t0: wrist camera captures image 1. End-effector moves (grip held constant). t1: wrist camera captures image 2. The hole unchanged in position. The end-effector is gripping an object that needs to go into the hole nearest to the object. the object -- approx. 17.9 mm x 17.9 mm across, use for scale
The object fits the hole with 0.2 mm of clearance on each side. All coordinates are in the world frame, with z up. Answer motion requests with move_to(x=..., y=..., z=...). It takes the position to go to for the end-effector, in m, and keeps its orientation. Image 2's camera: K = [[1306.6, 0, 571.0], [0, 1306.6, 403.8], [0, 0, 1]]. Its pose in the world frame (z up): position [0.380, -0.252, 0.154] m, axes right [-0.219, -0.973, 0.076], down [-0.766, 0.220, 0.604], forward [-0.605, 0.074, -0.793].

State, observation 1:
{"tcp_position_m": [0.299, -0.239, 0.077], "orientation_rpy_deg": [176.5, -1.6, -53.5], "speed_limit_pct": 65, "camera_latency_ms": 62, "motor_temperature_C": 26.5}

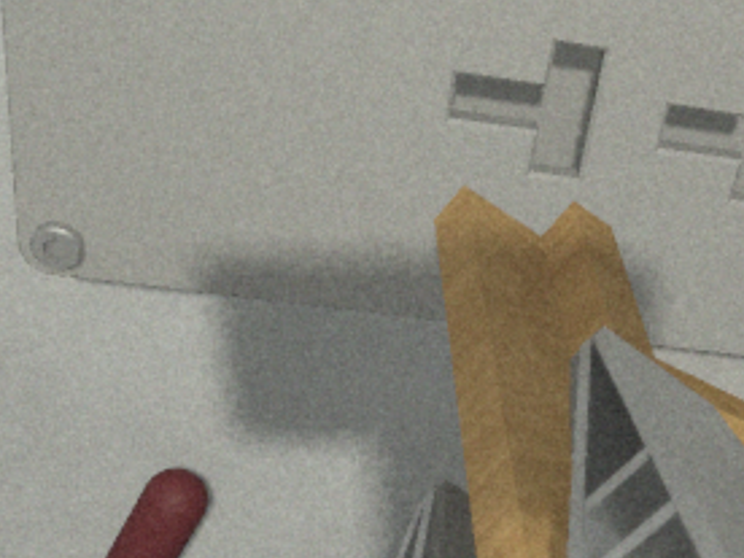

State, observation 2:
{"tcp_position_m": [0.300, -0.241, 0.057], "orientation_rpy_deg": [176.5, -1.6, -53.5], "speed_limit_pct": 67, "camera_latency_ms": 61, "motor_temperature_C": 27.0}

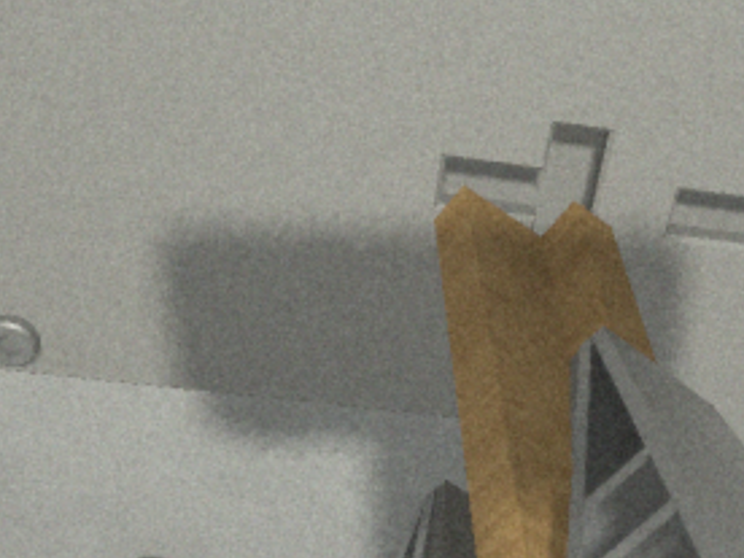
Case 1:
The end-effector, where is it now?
[0.300, -0.241, 0.057]
